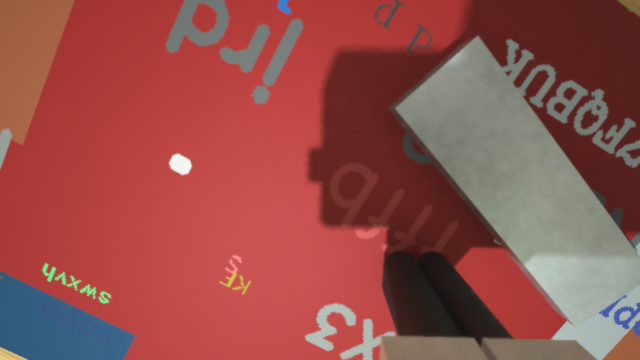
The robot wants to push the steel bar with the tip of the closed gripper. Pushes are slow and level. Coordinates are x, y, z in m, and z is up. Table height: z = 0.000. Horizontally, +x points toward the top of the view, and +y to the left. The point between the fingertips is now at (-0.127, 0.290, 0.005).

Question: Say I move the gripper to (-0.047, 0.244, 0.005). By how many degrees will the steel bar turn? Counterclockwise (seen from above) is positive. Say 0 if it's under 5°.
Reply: -49

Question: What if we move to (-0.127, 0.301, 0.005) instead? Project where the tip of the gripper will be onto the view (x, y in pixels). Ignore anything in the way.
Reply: (389, 274)

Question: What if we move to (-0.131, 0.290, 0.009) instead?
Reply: (416, 288)
